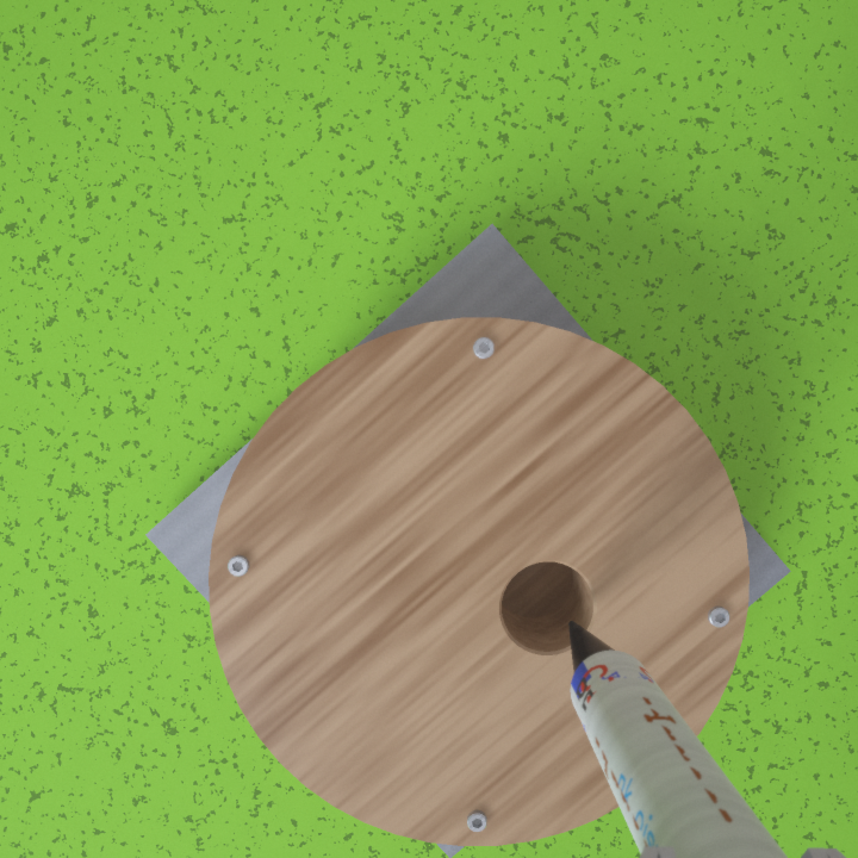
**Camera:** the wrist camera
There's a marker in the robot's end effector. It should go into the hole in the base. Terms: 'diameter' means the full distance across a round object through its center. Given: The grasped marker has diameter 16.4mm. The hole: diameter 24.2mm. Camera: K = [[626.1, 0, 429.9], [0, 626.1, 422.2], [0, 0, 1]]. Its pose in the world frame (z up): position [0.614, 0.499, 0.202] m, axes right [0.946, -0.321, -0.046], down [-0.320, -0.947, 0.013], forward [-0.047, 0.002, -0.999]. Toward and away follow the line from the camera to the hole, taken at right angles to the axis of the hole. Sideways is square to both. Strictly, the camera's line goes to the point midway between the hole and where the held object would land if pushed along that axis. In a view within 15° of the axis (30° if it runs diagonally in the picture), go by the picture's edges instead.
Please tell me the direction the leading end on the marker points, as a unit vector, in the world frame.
[-0.03, 0.08, -1.00]
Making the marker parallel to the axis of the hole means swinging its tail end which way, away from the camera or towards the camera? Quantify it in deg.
0°
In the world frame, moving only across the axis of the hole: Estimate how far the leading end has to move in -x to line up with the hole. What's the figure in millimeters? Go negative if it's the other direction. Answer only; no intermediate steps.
4
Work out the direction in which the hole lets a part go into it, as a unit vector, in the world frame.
[-0.03, 0.08, -1.00]
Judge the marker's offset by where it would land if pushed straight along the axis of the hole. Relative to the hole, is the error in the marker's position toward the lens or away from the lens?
Away from the lens
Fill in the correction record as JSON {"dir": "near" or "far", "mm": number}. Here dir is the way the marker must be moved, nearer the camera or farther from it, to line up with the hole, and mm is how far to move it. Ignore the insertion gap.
{"dir": "near", "mm": 6}
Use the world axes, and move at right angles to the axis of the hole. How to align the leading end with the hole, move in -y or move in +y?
+y
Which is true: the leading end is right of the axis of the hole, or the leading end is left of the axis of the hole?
right
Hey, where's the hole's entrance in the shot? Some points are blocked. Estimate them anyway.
(548, 607)
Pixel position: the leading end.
(571, 623)
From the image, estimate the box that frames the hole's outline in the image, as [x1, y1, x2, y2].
[501, 562, 594, 652]
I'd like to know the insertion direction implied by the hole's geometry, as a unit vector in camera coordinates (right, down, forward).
[-0.01, -0.08, 1.00]
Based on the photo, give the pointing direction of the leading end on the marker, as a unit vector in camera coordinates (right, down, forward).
[-0.01, -0.08, 1.00]
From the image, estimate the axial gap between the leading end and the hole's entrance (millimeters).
2 mm
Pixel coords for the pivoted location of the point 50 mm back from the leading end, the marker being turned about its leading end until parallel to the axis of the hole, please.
(637, 735)
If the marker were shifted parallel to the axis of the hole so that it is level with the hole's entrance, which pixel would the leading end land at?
(569, 620)
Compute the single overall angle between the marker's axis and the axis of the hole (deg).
0°
